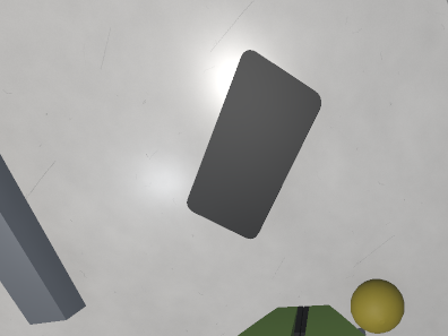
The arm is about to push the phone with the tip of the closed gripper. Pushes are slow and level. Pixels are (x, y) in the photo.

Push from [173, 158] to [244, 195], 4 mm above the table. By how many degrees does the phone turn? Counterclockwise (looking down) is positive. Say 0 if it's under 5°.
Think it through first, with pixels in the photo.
In the photo, it goes mostly right.
The center of mass is at [251, 155].
The push's line passes below the center of mass.
Pushing right, below the center of mass, turns it counterclockwise.
Answer: 33
